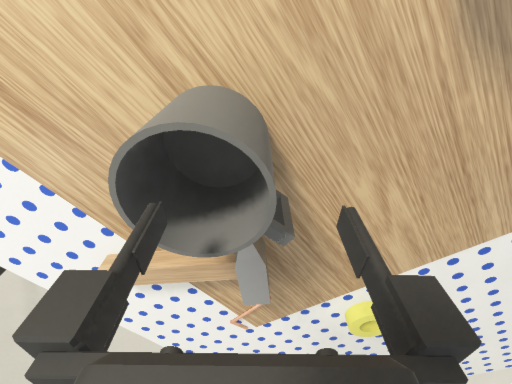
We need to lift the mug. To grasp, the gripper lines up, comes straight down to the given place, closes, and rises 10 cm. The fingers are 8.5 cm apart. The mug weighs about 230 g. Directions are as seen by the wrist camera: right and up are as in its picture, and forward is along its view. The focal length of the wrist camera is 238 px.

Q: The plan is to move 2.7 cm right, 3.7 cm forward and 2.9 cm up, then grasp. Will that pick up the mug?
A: Yes.
